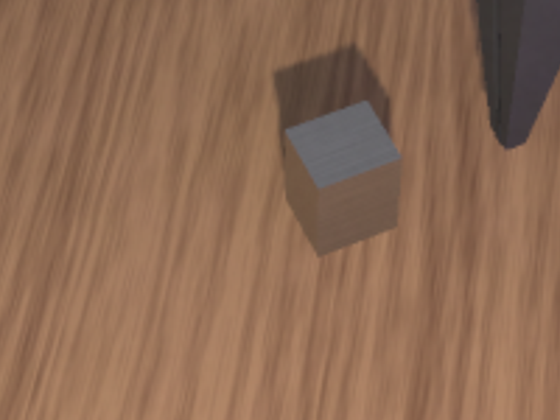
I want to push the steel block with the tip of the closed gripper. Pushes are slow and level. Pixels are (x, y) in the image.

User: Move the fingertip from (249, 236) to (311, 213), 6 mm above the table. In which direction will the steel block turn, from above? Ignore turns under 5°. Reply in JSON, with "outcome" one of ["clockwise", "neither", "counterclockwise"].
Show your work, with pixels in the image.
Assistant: In the image, it goes mostly right.
The center of mass is at (342, 179). Projected to the push's height, it's at (341, 201).
The push's line passes through the center of mass.
Pushing right, through the center of mass, slides it with almost no turn.
Answer: {"outcome": "neither"}
